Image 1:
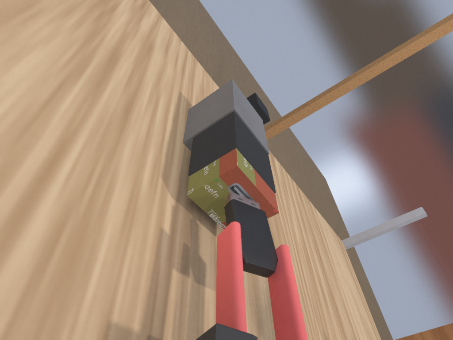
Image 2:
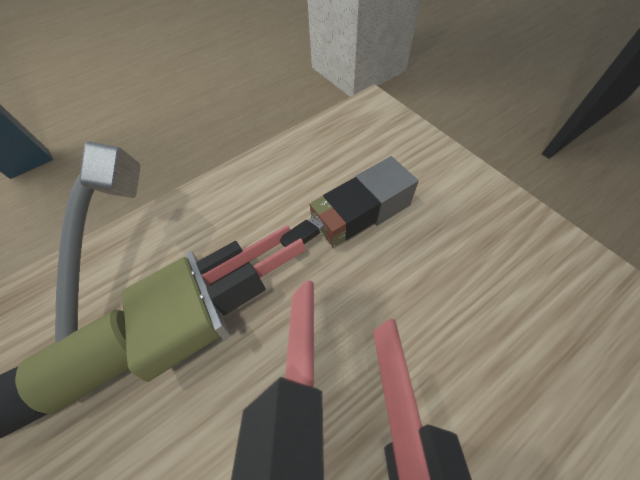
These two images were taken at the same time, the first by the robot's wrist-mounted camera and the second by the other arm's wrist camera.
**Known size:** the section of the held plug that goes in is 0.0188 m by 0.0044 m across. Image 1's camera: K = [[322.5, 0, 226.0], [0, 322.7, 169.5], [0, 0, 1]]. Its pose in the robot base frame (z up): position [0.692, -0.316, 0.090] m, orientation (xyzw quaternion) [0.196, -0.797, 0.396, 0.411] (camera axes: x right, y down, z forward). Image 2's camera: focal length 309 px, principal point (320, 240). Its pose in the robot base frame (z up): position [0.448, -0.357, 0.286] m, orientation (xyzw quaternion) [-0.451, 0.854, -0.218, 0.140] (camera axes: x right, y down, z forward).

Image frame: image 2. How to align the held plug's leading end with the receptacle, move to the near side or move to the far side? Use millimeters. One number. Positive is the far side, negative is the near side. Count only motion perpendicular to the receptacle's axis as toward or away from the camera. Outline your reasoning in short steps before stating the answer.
Image 2: tip at (318, 222), receptacle at (320, 221)
Image 1: tip at (243, 200), receptacle at (243, 197)
Let g be the gap along the axis, d the offset away from image 2's camera, and s the offset downward in image 2
s ≈ -0.1 mm
In image 2 it looks 2.0 mm out along the axis: 0.96 g + 0.28 d = 2.0
In image 1 it looks 0.0 mm across the axis (right is positive): -1.0 d + 0.02 s = 0.0
Solving: g = 2.1 mm, d = 0.0 mm
Final answer: 0.0

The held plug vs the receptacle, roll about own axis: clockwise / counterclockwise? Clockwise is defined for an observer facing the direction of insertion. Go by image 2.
Counterclockwise

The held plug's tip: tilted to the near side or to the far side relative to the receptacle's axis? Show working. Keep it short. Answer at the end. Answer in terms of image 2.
If it were straight, the held plug would be seen about 74° from end-on
It's seen about 69° from end-on
Its rear end leans 74 - 69 = 5° to the near side, so its tip points to the far side
Final answer: Far side

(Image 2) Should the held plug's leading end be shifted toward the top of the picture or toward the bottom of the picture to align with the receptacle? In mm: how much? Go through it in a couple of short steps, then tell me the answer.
Tip at (318, 222), receptacle at (320, 221)
Gap along the axis ≈ 2.1 mm
Pushed straight in, it lands at (320, 221)
Its miss has a component of 0.1 px toward the top of the picture
Scale that way ≈ 1.02 px/mm
Offset = 0.1 / 1.02 = 0.1 mm
Final answer: Down, 0.1 mm

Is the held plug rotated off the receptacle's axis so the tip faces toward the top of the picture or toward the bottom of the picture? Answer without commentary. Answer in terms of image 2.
Up
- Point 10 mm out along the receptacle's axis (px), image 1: (244, 211)
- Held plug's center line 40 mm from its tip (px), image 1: (257, 267)
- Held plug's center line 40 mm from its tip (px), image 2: (285, 244)
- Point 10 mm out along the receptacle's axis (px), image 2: (311, 226)
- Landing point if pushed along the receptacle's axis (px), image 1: (243, 197)

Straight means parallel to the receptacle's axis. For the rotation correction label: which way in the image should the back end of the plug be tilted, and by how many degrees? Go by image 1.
Left, 5°

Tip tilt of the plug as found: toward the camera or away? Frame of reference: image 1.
As found, the tip is tilted 4° toward the camera.

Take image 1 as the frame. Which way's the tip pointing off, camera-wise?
Toward the camera.
